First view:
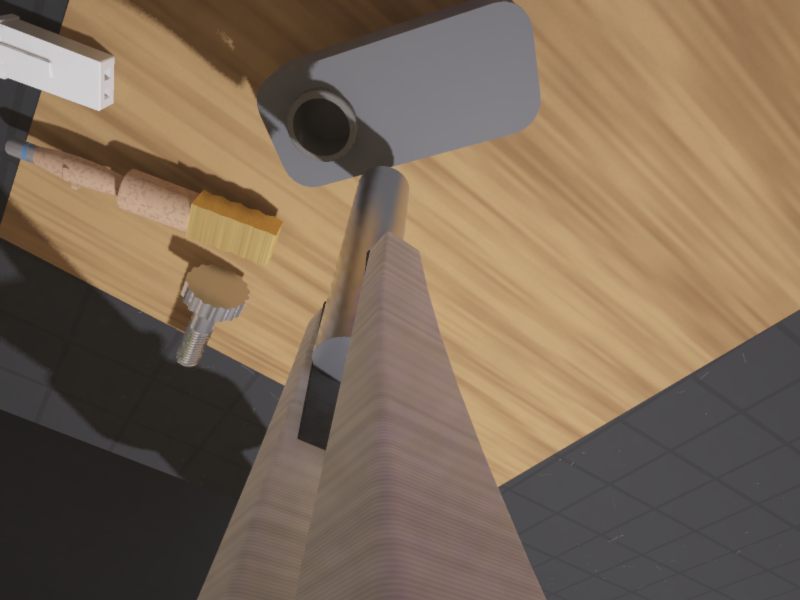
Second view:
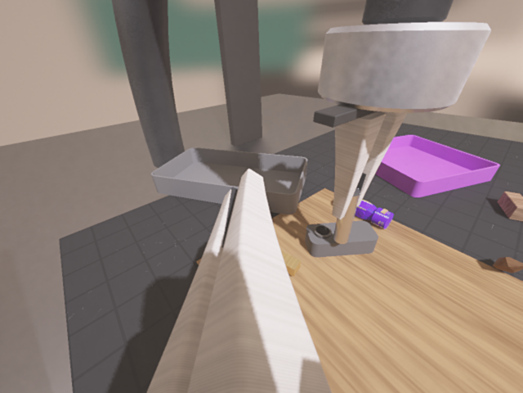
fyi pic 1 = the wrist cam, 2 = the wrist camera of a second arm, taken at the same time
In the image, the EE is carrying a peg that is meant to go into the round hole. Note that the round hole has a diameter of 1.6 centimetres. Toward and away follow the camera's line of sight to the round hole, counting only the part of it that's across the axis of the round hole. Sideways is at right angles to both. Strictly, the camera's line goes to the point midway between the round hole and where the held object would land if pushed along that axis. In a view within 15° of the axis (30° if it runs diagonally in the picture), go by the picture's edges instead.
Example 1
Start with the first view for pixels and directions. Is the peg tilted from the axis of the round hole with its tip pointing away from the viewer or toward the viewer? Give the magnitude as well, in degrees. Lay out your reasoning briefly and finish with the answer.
Tip at (383, 189)
20 mm back along its center line: (375, 230)
If it were straight, that would be at (378, 222)
The difference has a component of 8.6 px away from the viewer
At about 3.47 px/mm, that's 8.6 / 3.47 = 2.5 mm
Its back end leans asin(2.5 / 20) = 7° that way, so its tip points toward the viewer
Answer: 7° toward

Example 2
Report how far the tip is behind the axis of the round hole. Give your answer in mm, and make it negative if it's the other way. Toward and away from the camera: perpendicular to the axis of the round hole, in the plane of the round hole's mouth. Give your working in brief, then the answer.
The first view: tip at (383, 189), round hole at (321, 128)
The second view: tip at (340, 238), round hole at (322, 230)
Let g be the gap along the axis, d the offset away from the first view's camera, and s the offset to the right in the first view
s ≈ 21.8 mm
In the first view it looks 5.3 mm out along the axis: 0.35 g + 0.91 d - 0.2 s = 5.3
In the second view it looks -4.3 mm out along the axis: 0.75 g - 0.64 d - 0.16 s = -4.3
Solving: g = 6.0 mm, d = 8.3 mm
Answer: 8.3

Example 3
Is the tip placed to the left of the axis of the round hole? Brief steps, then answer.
Tip at (383, 189), round hole at (321, 128)
Gap along the axis ≈ 6.0 mm
Pushed straight in, it lands at (385, 181)
Its miss has a component of 77.0 px to the right
Scale that way ≈ 3.54 px/mm
Offset = 77.0 / 3.54 = 21.8 mm
Answer: No
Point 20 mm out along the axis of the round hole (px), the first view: (307, 154)
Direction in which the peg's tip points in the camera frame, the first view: [0.08, -0.69, 0.72]
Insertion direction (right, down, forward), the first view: [0.04, -0.60, 0.80]
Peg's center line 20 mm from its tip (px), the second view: (343, 225)
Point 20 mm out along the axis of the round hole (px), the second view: (324, 216)
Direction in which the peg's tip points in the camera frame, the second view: [0.10, 0.77, 0.63]
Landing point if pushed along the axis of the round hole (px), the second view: (339, 242)
